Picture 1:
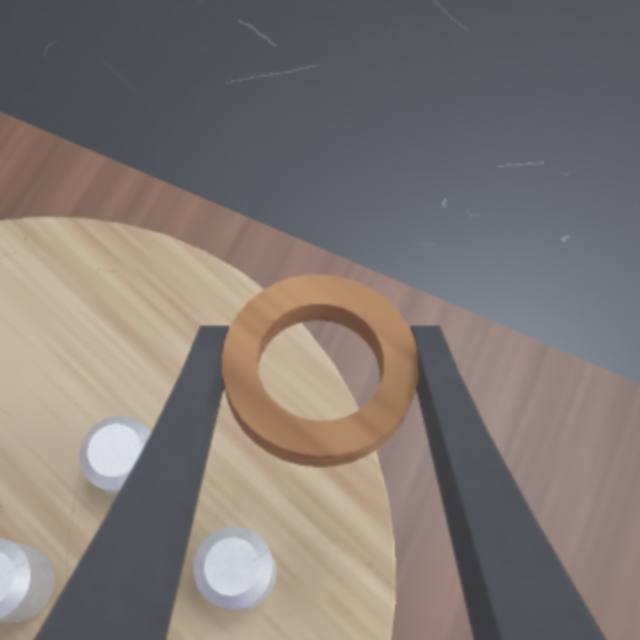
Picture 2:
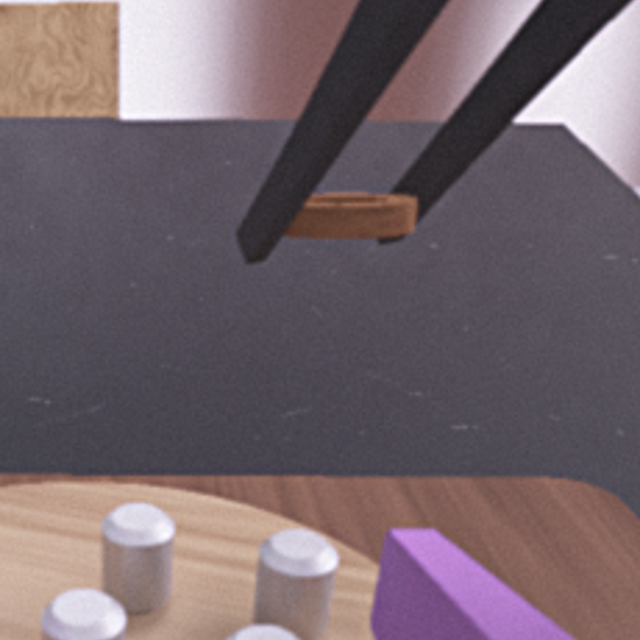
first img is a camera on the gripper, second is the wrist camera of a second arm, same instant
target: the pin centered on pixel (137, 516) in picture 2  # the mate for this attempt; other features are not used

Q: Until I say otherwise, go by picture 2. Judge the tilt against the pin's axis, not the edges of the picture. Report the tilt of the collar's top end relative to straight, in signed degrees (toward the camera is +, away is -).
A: -8°
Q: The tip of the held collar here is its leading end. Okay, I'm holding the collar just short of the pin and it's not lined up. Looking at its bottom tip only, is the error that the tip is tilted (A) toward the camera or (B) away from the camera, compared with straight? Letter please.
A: A
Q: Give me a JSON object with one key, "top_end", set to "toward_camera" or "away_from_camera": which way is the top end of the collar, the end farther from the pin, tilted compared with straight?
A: {"top_end": "away_from_camera"}
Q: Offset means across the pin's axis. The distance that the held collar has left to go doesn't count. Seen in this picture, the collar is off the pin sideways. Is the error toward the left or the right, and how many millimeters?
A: Toward the right, 29.7 mm
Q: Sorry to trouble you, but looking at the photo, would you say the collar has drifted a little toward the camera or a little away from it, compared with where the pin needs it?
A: away
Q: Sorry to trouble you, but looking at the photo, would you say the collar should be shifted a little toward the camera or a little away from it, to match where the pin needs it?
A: toward
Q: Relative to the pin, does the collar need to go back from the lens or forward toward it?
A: Forward toward the lens, 18.5 mm.
